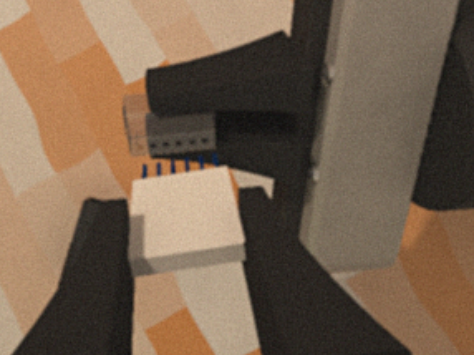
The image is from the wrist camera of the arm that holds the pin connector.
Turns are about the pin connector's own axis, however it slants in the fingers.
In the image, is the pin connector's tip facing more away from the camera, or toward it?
Away
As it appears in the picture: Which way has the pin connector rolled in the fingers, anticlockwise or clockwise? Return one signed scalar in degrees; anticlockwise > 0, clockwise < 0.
4
